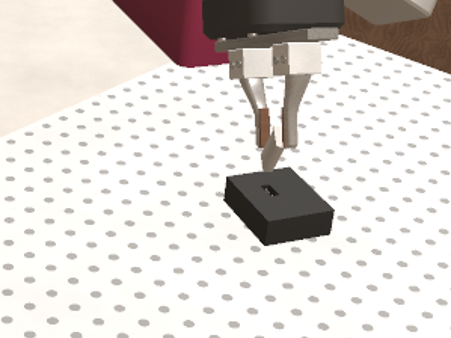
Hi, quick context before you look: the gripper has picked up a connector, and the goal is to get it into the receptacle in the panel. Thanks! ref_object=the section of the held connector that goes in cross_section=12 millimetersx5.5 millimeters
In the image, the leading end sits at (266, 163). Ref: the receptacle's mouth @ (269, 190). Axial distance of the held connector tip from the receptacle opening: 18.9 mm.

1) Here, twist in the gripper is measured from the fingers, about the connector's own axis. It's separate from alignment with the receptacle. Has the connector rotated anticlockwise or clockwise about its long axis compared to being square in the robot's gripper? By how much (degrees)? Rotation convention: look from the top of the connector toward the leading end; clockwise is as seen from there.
Can't tell exactly from this view: probably between 46.0° clockwise and 13.0° clockwise. A closer look or another angle would help.
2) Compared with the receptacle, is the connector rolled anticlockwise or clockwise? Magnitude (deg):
Hard to tell from this view: somewhere between 38.0° clockwise and 5.0° clockwise. I'd look again from closer, or from another side.
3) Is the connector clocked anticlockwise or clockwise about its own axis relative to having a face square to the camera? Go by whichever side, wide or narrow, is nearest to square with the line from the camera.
Anticlockwise
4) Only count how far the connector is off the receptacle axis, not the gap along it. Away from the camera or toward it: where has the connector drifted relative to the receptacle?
Toward it
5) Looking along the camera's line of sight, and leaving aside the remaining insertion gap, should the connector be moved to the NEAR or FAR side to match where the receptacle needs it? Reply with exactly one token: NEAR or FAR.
FAR
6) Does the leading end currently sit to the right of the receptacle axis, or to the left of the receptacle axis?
Left
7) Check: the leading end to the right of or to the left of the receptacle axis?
Left
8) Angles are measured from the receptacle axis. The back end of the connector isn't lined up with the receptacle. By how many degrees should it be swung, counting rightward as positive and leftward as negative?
-11.0°
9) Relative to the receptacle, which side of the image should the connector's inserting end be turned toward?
Right
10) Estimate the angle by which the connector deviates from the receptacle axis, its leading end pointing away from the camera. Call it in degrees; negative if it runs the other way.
+26.5
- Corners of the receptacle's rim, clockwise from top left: (260, 185), (269, 184), (279, 195), (270, 196)
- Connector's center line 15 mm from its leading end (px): (273, 149)
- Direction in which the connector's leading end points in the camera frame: [-0.14, 0.55, 0.82]
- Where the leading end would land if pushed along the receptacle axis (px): (261, 191)
